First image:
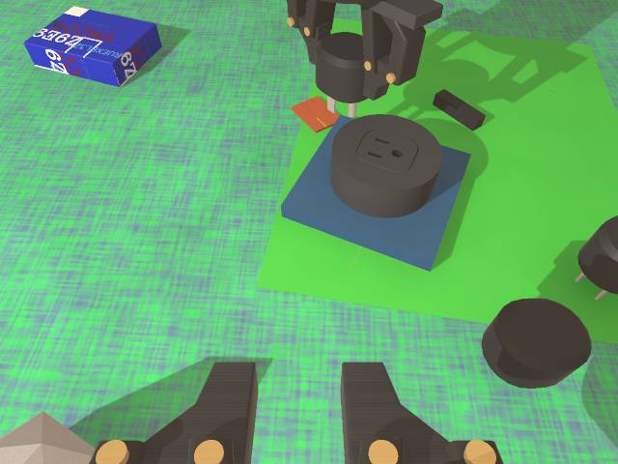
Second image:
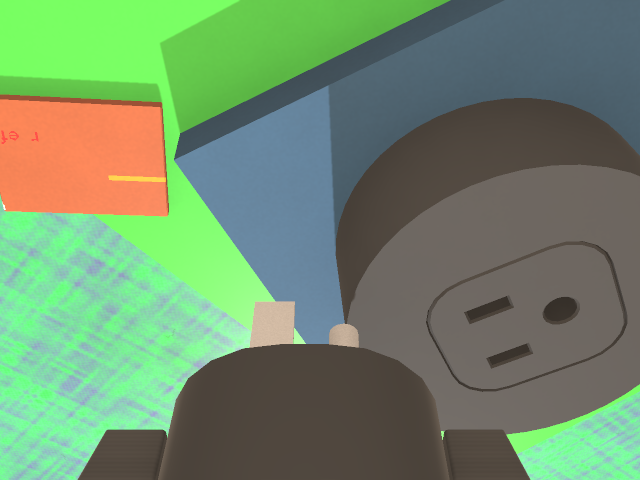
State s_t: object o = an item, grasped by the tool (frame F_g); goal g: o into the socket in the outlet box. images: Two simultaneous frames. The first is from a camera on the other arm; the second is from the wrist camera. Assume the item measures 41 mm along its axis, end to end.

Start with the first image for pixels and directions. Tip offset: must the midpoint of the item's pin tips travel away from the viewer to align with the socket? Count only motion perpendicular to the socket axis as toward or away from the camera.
No
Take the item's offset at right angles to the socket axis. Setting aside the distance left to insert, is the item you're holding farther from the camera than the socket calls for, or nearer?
Farther
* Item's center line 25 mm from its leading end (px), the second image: (305, 463)
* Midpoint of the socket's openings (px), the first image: (387, 150)
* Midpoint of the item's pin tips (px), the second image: (307, 332)
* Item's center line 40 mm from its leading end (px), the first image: (348, 47)
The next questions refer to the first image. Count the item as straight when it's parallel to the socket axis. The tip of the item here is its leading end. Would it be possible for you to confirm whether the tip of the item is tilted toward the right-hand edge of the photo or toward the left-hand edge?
It is tilted toward the right-hand edge.
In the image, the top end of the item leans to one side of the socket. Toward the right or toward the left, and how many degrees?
Toward the left, 3°
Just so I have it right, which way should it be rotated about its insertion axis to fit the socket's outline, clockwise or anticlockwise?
Anticlockwise
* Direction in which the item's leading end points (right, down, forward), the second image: [0.00, -0.59, 0.81]
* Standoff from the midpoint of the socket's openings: 2 mm
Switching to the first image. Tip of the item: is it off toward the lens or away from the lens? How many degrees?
Toward the lens, 2°
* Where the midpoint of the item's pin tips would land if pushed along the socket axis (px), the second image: (307, 322)
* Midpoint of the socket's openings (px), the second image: (528, 323)
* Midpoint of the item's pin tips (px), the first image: (345, 111)
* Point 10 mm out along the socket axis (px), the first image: (390, 136)
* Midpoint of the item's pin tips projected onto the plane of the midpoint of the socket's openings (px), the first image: (344, 114)
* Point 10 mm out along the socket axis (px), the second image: (547, 366)
